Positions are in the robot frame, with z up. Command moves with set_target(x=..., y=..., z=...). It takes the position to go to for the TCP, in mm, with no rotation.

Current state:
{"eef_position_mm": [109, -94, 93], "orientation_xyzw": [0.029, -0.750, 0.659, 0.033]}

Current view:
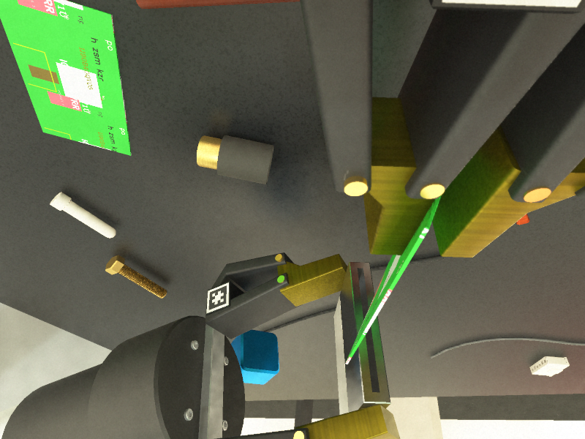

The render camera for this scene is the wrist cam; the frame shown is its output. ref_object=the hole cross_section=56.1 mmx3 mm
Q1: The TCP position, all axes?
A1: [109, -94, 93]
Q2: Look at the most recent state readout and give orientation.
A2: [0.029, -0.750, 0.659, 0.033]
